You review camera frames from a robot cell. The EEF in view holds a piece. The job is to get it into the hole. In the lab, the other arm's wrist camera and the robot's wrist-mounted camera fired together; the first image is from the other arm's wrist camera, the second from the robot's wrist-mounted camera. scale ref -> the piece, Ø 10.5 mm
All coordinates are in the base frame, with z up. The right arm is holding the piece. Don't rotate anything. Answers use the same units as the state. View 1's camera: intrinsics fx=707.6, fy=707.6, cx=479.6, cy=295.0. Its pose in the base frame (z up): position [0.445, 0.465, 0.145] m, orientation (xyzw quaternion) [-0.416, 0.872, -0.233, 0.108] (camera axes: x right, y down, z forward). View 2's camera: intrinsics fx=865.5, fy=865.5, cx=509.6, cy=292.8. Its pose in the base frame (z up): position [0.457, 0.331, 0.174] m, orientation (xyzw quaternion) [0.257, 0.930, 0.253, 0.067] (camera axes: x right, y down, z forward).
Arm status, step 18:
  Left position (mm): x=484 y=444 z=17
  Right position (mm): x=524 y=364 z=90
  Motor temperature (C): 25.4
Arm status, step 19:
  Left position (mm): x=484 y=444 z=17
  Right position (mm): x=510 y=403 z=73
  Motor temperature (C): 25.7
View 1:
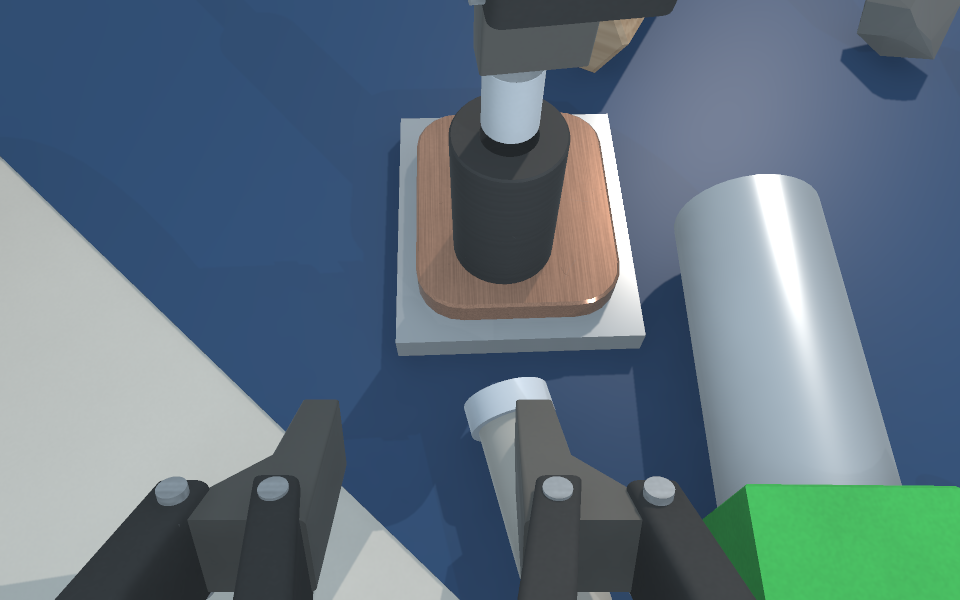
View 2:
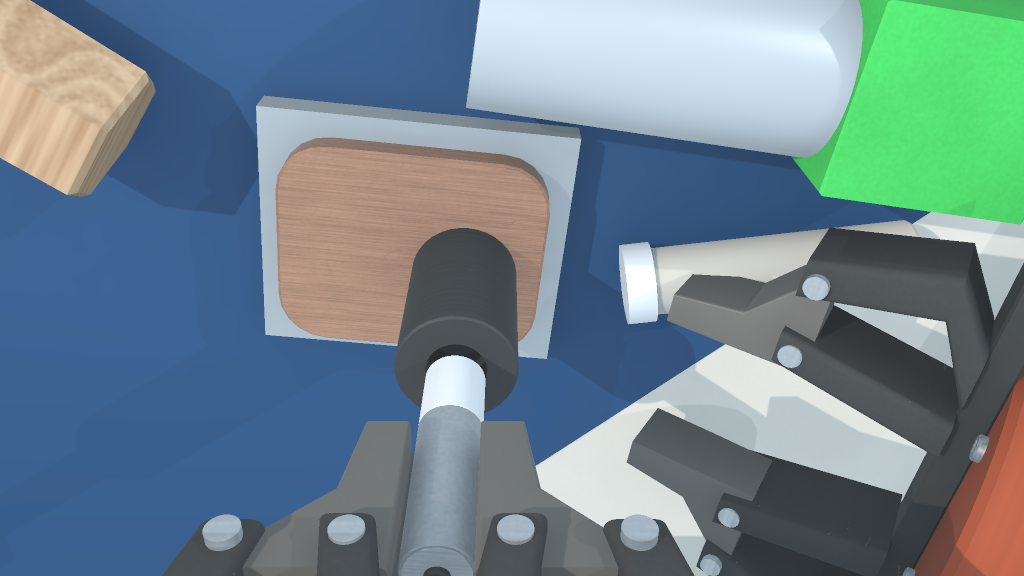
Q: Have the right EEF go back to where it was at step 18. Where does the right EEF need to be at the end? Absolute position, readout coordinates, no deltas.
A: x=524 y=364 z=90
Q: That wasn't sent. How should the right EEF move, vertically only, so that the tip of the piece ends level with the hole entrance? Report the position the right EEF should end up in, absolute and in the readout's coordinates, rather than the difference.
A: x=510 y=403 z=70
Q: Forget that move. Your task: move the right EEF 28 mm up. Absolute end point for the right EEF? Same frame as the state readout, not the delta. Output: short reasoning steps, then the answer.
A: Now at x=510 y=403 z=73
Move by x=0 y=0 z=28
x: 510 + 0 = 510
y: 403 + 0 = 403
z: 73 + 28 = 101
Final answer: x=510 y=403 z=101
